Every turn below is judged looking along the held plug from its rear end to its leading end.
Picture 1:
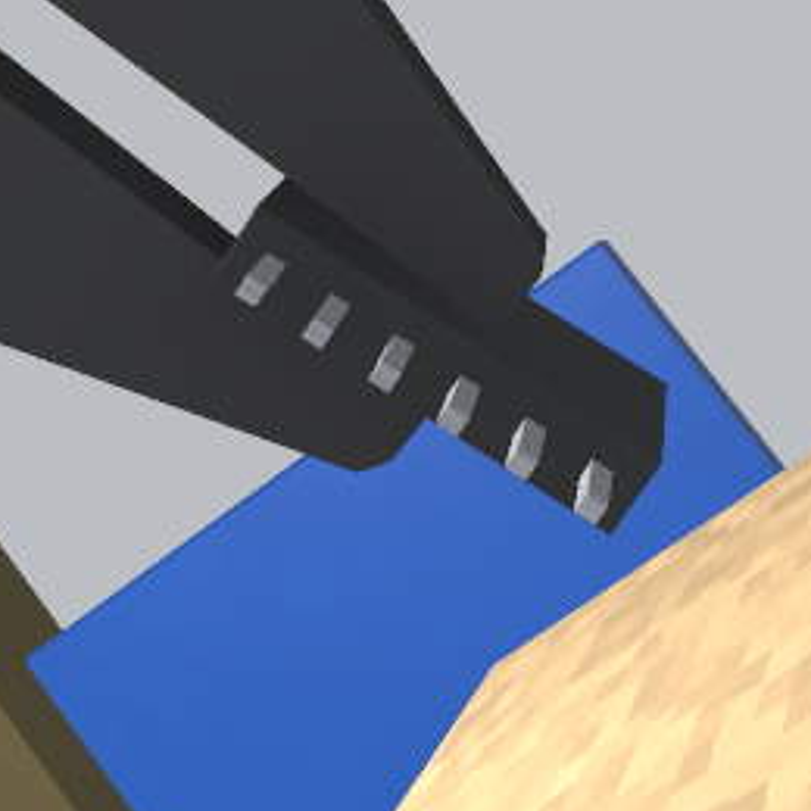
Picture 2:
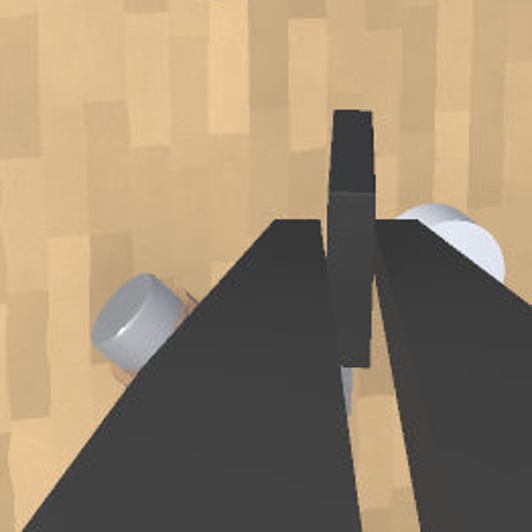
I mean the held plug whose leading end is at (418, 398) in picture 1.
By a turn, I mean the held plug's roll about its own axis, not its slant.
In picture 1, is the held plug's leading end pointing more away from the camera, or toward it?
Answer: Toward

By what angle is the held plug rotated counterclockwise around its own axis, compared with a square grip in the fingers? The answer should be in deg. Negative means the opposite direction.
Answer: -5
